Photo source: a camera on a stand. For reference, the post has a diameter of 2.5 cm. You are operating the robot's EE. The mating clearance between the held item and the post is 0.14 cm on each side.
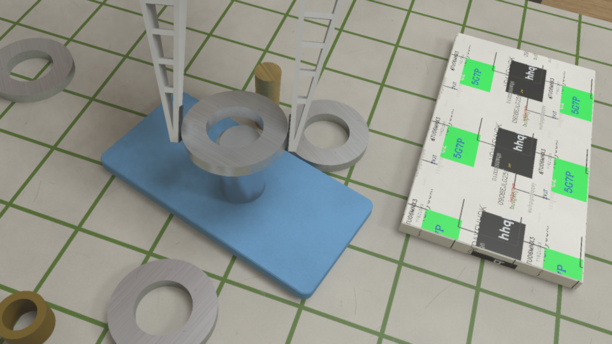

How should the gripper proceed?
Swing the held item's rear end 3.9 deg towards the camera, pivoting on its bottom. Shift the held item 2 mm right and 1 mm towards the camera. Then guide it straight on.
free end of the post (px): (241, 142)
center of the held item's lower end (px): (235, 136)
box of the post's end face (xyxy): [219, 125, 262, 158]
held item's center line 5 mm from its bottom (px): (235, 129)
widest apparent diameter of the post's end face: 43 px
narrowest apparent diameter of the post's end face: 33 px
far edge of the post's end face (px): (240, 125)
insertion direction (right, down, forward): [-0.07, 0.58, 0.81]
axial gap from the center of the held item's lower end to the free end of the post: 3 mm
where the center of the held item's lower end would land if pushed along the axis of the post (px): (235, 140)
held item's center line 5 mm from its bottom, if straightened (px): (235, 129)
